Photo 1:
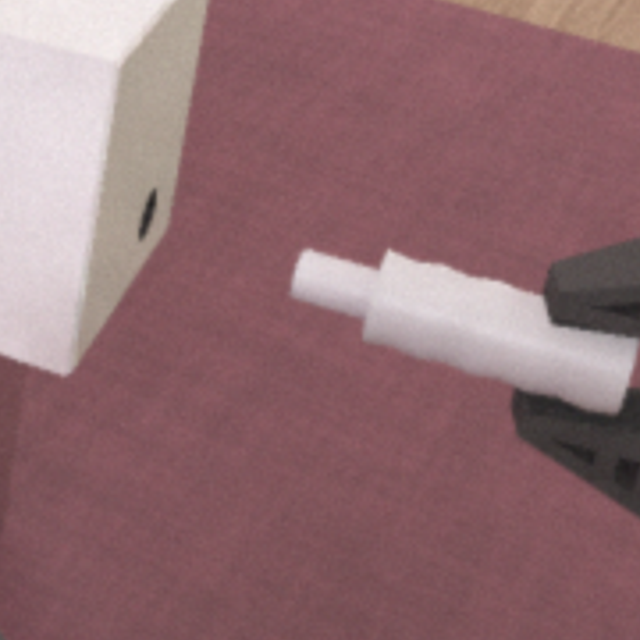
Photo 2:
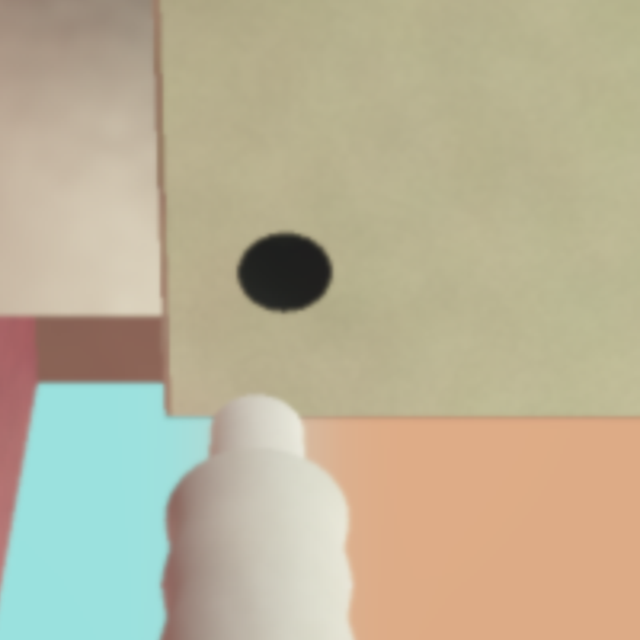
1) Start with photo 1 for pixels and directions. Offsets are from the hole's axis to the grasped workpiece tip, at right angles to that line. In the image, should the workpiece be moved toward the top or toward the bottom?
Top

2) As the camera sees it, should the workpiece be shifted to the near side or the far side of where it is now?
the near side
